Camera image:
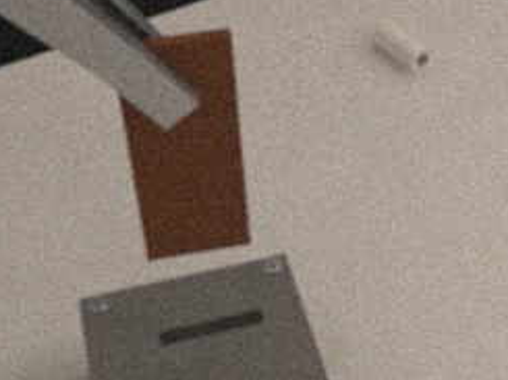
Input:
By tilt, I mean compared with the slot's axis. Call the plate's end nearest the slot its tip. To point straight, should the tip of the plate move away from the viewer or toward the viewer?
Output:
toward
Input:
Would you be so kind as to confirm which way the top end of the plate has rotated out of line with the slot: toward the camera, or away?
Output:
Toward
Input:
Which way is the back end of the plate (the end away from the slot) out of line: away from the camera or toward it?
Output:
Toward it
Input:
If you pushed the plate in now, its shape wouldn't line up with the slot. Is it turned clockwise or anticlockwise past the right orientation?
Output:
It's turned clockwise past it.
